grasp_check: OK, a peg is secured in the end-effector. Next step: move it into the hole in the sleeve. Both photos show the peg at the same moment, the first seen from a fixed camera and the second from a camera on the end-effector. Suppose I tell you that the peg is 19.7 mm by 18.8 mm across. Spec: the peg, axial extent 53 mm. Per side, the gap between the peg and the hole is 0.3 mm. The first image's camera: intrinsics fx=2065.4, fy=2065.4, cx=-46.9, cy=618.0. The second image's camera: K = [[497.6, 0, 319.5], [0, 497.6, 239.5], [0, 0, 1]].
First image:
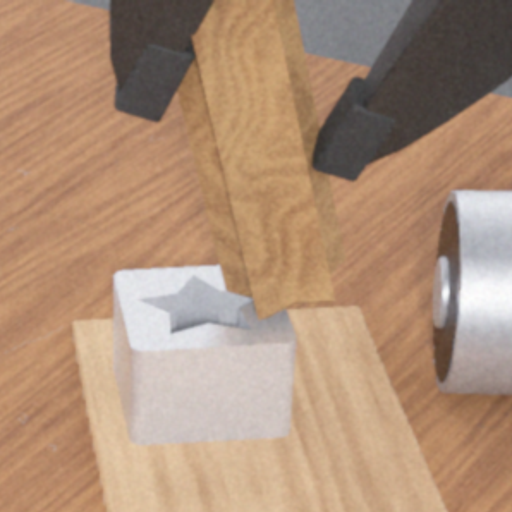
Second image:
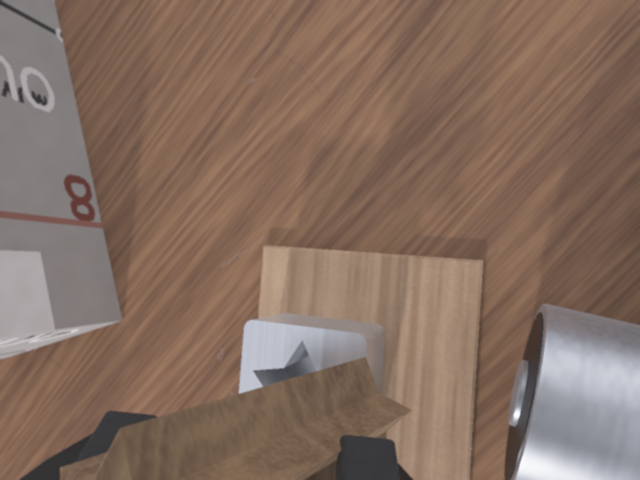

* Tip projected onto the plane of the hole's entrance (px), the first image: [289, 302]
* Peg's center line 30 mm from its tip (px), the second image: [256, 463]
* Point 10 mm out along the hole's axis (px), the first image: [205, 249]
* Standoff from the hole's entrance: 2.0 mm
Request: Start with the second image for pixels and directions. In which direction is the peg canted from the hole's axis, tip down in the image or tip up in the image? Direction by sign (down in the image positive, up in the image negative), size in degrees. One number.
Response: 0
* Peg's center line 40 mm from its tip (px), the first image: [239, 63]
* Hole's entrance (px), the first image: [203, 305]
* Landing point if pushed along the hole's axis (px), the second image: [366, 408]
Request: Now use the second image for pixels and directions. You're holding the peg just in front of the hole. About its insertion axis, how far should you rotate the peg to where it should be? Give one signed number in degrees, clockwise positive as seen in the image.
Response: -2°
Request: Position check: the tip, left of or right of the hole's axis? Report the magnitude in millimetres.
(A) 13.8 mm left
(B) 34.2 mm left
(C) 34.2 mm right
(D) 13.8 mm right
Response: D
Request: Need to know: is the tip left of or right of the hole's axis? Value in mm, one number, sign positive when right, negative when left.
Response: 13.8
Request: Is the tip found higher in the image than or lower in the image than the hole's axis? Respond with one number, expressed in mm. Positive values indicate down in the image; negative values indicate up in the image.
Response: 1.4
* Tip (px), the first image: [290, 291]
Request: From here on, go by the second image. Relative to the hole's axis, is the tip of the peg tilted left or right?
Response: Right
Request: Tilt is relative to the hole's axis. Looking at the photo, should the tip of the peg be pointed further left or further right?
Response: It should be pointed further left.
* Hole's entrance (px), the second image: [298, 395]
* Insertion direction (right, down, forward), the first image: [0.03, 0.80, 0.60]
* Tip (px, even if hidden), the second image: [363, 411]
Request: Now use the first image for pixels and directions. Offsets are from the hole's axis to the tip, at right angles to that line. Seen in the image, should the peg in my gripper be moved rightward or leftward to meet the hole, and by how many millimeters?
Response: Leftward, 13.7 mm
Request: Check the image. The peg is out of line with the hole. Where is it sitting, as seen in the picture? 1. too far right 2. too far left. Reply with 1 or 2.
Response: 1
